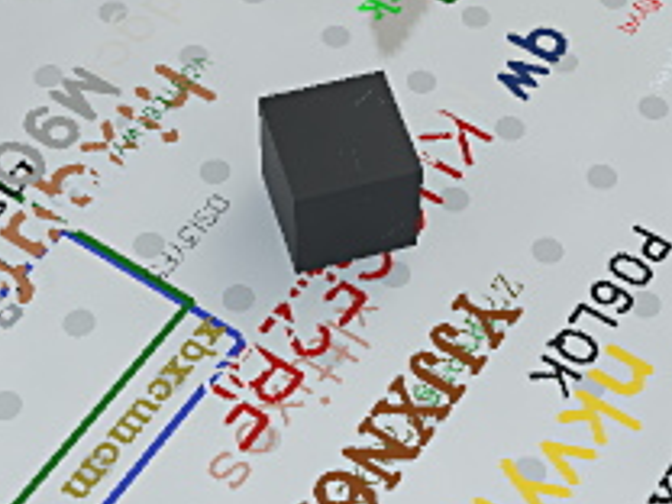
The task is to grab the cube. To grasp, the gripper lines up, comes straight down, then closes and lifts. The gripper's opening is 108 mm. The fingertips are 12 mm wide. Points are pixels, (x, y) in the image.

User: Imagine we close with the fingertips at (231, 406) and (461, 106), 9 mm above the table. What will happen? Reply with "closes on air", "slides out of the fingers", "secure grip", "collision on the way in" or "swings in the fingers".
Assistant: slides out of the fingers
